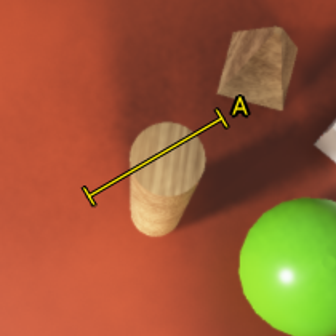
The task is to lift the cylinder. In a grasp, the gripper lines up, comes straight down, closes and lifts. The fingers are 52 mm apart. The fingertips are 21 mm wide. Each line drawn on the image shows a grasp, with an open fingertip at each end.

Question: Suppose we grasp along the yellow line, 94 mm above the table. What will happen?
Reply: It's held firmly, and lifts cleanly.
